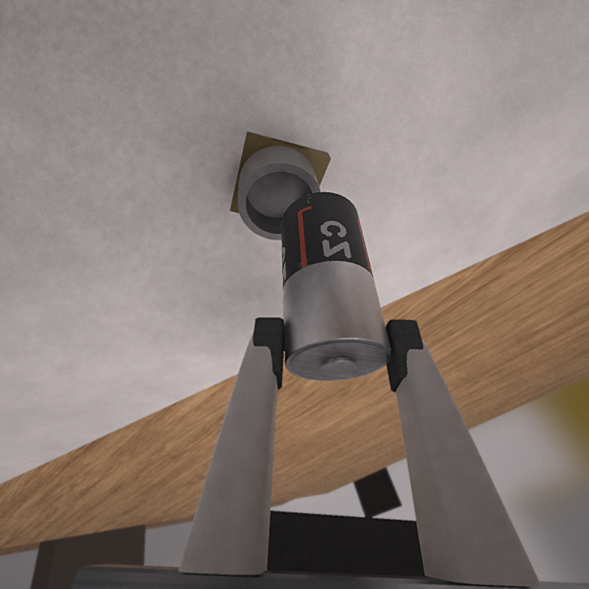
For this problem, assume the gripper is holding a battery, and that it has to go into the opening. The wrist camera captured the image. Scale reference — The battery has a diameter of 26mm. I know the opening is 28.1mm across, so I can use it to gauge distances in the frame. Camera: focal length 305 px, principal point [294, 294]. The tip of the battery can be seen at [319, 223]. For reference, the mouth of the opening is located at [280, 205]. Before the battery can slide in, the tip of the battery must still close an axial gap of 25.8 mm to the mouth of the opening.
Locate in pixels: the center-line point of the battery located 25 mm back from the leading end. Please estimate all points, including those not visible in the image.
[327, 282]
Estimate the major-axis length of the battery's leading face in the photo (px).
77 px
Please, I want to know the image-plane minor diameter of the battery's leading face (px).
58 px
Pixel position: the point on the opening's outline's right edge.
[313, 198]
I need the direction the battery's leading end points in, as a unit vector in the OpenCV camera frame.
[-0.04, -0.82, 0.57]
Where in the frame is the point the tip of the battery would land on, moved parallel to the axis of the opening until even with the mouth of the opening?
[309, 188]
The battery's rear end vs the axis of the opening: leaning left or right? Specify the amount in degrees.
left, 4 degrees
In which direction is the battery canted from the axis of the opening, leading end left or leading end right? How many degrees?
right, 4 degrees
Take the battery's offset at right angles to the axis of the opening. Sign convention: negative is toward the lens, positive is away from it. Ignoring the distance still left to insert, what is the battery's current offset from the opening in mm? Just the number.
-4.8
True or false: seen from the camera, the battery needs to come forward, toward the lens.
False
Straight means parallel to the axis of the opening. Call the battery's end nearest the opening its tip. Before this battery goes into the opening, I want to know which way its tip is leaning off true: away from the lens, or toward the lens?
Toward the lens
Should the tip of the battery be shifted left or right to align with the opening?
left
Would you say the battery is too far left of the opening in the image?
No
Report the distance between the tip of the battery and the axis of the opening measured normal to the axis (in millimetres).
13.9 mm
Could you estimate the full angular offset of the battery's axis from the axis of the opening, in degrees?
10 degrees
